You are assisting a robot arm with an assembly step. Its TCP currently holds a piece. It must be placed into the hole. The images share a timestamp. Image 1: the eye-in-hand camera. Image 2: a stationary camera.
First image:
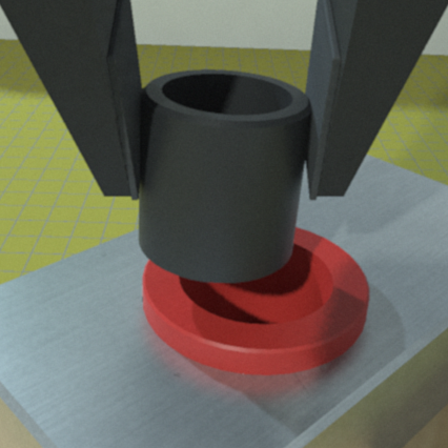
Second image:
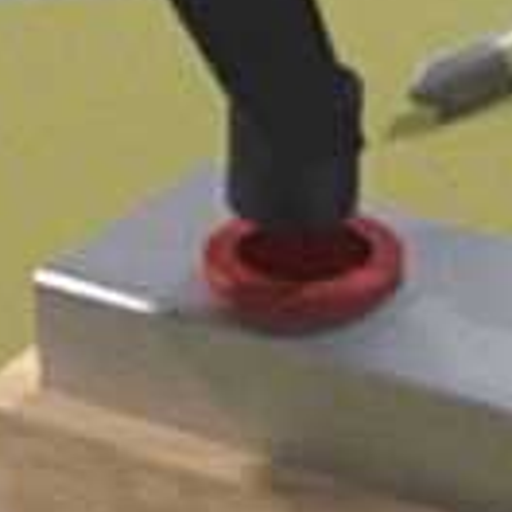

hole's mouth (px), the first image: (255,275)
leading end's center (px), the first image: (215,239)
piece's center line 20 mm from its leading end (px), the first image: (225,114)
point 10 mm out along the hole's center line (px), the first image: (259,219)
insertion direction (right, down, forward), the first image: [-0.04, 0.88, 0.47]
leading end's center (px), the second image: (292,200)
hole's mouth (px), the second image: (304,249)
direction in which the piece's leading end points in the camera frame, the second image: [-0.08, 0.88, 0.47]
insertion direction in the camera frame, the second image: [-0.05, 0.89, 0.44]
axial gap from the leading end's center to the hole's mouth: 0.0066 m
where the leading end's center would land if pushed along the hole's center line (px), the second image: (292,233)
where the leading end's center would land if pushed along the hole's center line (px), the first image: (214,274)
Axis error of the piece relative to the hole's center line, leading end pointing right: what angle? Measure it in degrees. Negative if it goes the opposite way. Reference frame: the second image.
-1.5
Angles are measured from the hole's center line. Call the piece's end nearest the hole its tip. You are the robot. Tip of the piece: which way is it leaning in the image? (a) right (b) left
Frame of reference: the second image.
b
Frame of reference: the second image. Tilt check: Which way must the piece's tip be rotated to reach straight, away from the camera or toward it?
The tip must be rotated 1.7° toward the camera.
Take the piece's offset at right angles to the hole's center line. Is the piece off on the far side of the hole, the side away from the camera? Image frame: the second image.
Yes
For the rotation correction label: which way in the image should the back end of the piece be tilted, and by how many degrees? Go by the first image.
Left, 2.0°
